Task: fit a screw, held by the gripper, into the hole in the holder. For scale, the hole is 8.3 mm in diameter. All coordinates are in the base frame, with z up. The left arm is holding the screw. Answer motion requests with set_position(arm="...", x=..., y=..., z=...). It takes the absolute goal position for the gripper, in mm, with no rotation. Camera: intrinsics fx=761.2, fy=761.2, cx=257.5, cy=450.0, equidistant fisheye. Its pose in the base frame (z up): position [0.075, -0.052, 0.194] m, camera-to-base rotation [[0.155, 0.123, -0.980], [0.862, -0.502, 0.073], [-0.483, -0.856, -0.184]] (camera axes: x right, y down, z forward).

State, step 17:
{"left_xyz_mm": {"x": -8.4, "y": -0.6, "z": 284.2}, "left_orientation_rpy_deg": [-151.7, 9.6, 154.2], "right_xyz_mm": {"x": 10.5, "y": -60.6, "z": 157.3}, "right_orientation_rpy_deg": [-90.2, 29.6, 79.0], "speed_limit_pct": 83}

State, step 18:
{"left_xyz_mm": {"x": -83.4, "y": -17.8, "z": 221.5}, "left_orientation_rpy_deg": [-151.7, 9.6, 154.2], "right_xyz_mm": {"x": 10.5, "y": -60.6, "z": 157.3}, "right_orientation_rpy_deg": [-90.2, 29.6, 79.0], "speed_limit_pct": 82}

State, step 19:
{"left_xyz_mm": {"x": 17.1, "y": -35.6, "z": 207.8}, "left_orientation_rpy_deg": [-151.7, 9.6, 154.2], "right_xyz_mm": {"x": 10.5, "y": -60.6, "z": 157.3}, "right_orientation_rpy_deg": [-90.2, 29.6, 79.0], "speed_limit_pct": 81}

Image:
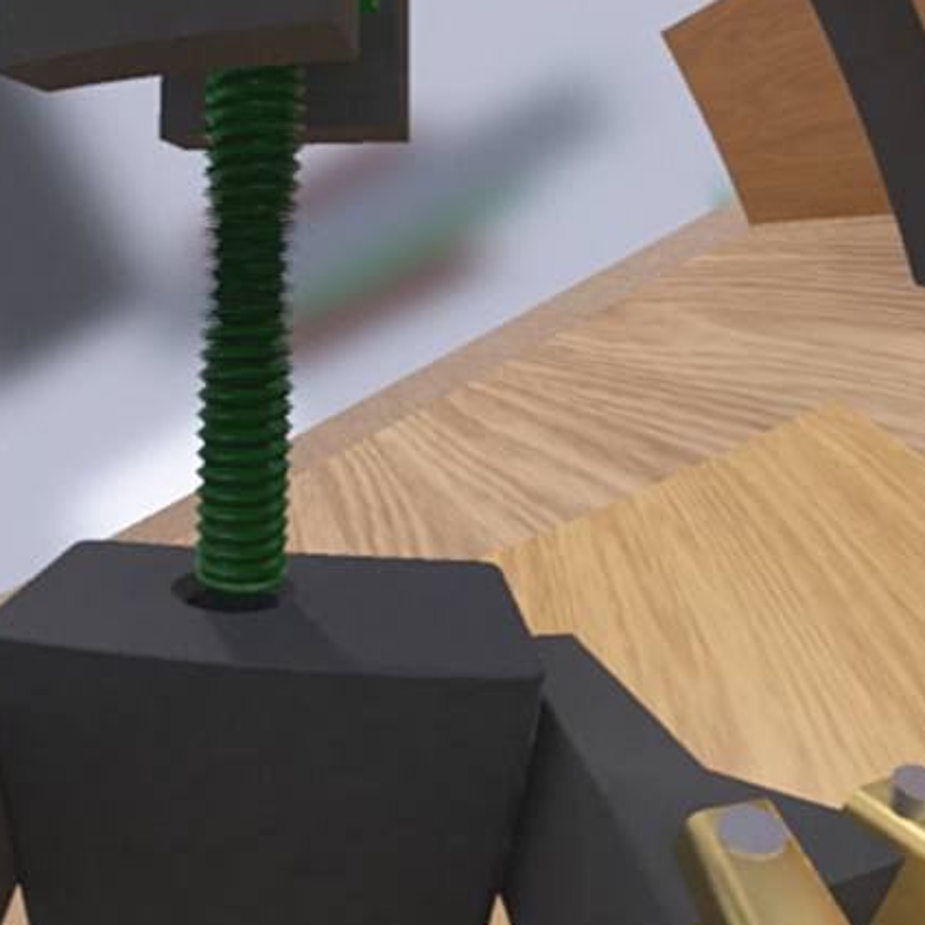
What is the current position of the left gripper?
{"x": 17.1, "y": -35.6, "z": 207.8}
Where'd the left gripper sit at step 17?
{"x": -8.4, "y": -0.6, "z": 284.2}
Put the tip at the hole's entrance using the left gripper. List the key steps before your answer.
Now at {"x": 17.1, "y": -35.6, "z": 207.8}
Move by {"x": -1.7, "y": -1.1, "z": -1.1}
x: 17.1 - 1.7 = 15.4
y: -35.6 - 1.1 = -36.7
z: 207.8 - 1.1 = 206.7
=> set_position(arm="left", x=15.4, y=-36.7, z=206.7)
